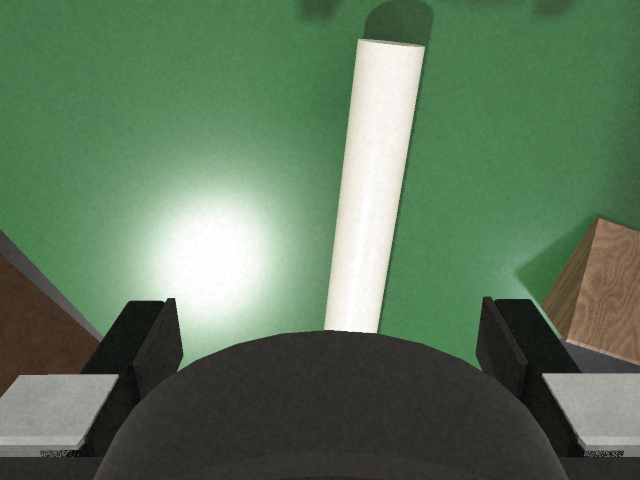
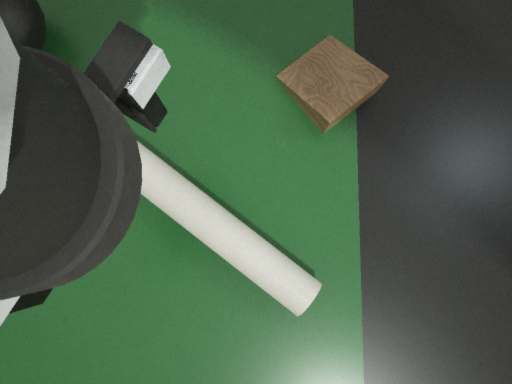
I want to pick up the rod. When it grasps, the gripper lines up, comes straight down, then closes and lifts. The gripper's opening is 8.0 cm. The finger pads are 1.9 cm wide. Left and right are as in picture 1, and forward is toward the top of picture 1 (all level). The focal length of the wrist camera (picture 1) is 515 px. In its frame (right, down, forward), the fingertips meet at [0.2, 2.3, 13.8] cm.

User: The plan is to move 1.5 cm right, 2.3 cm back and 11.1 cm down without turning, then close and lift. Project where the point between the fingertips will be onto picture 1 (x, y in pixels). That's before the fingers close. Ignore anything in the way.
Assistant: [358, 236]

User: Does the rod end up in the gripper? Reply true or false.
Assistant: false

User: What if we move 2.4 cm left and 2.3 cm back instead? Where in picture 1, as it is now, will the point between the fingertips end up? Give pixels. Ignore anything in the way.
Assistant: [243, 394]

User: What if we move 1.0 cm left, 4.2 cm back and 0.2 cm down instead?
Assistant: [293, 440]
